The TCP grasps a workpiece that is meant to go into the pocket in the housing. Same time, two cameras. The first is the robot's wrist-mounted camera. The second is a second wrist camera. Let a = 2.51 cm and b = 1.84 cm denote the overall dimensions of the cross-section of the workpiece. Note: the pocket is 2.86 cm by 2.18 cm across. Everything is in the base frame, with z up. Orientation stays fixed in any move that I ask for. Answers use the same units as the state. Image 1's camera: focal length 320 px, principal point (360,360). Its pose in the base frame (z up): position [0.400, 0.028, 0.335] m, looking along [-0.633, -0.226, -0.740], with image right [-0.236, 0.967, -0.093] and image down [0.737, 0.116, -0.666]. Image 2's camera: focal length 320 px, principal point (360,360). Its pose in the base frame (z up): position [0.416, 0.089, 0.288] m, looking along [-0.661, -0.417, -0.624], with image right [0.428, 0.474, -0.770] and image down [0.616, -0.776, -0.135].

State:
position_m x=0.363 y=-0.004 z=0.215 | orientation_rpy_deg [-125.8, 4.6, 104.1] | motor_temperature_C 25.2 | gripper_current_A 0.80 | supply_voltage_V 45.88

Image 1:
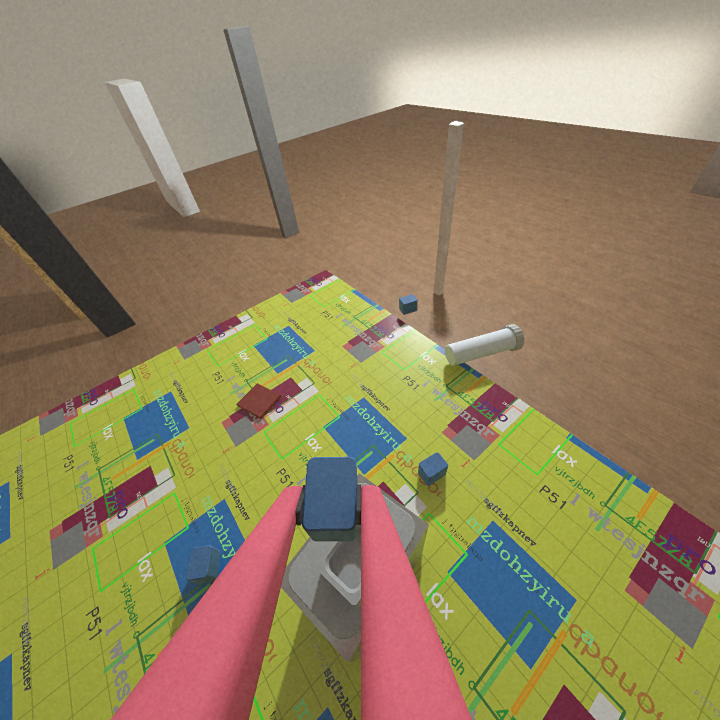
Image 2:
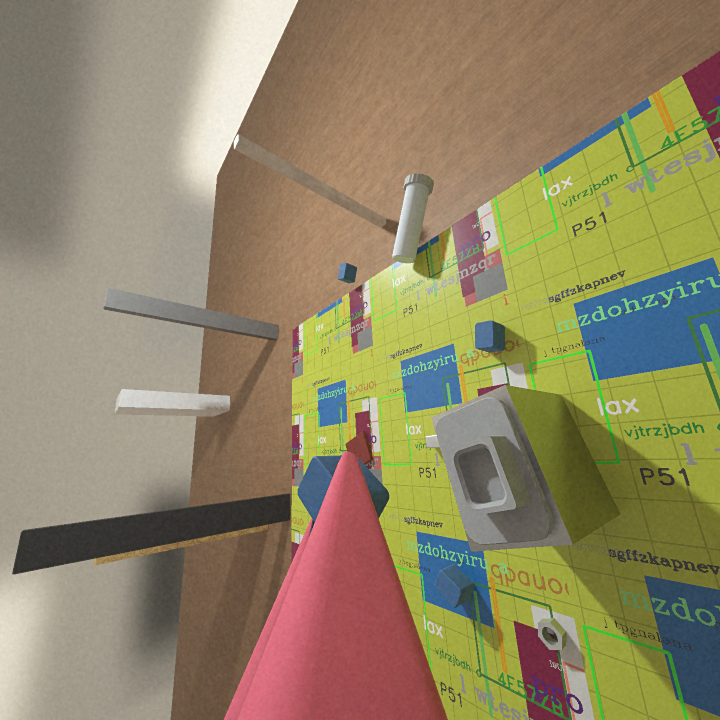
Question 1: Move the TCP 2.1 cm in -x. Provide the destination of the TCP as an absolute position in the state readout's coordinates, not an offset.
x=0.342 y=-0.004 z=0.215
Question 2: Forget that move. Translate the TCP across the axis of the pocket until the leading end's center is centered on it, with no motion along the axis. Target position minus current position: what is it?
x=0.002 y=-0.001 z=0.000
